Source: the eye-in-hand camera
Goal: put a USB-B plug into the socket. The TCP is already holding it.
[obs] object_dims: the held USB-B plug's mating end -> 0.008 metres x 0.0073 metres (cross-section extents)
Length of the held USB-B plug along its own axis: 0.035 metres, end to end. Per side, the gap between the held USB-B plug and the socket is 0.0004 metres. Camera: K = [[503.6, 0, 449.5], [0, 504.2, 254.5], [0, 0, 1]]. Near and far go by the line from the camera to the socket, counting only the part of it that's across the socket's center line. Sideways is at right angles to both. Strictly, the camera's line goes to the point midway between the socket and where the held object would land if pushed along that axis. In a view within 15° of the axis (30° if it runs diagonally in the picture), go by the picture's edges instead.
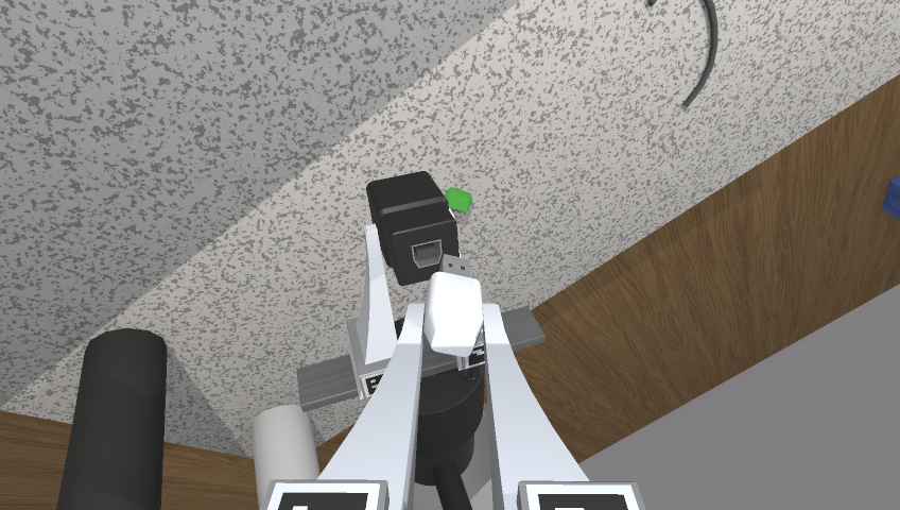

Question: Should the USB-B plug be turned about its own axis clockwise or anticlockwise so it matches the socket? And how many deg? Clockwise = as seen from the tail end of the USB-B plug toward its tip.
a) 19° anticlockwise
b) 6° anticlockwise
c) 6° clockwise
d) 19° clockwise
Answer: a
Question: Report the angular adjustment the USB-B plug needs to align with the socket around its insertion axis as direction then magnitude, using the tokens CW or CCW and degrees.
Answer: CCW 19
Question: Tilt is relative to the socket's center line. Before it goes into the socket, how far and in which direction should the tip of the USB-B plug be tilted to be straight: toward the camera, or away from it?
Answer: 8° toward the camera
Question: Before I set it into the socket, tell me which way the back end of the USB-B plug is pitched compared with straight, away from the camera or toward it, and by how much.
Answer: Toward the camera by 8°
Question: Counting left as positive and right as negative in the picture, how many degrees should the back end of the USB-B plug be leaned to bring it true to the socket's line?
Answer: -16°
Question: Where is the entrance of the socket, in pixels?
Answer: (427, 254)
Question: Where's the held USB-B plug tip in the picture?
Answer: (453, 266)
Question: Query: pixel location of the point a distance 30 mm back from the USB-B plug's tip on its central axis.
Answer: (453, 330)
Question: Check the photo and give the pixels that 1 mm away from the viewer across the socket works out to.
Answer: 2.6
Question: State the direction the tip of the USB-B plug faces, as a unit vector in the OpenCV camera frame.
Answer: [0.01, -0.52, 0.86]
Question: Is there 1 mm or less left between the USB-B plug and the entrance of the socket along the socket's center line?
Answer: No
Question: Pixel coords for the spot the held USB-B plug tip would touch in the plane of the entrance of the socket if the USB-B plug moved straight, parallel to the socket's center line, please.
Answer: (442, 247)
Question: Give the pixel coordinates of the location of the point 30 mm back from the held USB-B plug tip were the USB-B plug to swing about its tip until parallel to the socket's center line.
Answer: (489, 328)
